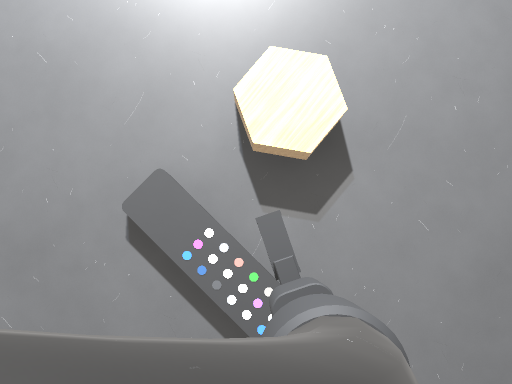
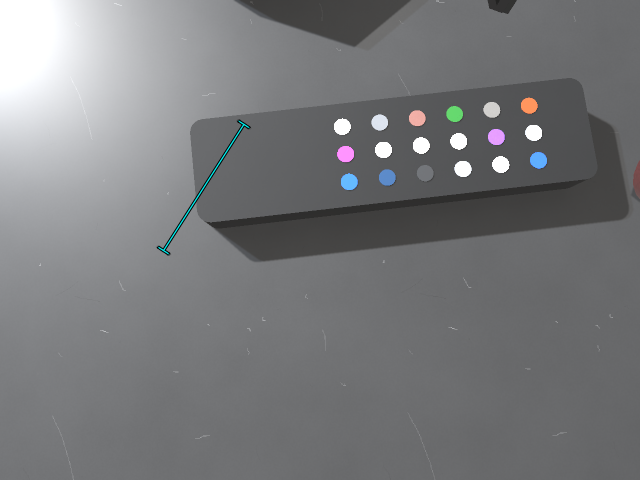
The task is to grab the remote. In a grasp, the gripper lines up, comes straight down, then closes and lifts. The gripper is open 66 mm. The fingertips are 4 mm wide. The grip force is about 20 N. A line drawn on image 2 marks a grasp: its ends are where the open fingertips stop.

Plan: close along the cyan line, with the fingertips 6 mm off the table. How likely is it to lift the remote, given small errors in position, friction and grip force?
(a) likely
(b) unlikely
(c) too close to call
b
